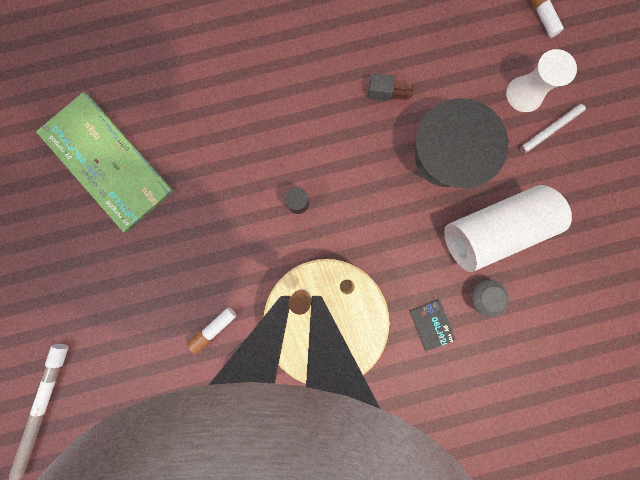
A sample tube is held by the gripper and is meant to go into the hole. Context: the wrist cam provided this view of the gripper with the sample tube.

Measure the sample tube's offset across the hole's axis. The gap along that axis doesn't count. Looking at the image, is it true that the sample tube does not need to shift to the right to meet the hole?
No
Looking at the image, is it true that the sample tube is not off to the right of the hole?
Yes
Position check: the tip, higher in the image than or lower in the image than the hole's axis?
Lower
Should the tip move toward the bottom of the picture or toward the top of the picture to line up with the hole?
Up
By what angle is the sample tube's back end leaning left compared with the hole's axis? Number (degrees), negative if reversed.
0
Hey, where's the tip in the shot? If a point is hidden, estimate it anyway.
x=303, y=295
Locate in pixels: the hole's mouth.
x=347, y=286
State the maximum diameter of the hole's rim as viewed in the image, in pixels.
15 px
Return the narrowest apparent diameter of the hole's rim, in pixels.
14 px
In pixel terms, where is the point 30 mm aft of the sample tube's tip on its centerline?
x=300, y=301
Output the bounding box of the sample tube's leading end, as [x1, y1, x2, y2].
[296, 288, 310, 301]
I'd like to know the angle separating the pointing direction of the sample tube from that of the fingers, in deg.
19°
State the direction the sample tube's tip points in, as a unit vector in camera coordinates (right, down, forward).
[0.00, 0.07, 1.00]
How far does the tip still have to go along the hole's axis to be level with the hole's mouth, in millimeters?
Can't tell exactly when looking along the axis: roughly 0 to 23 mm. A look from the side would help.
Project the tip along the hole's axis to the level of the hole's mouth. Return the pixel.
x=305, y=292
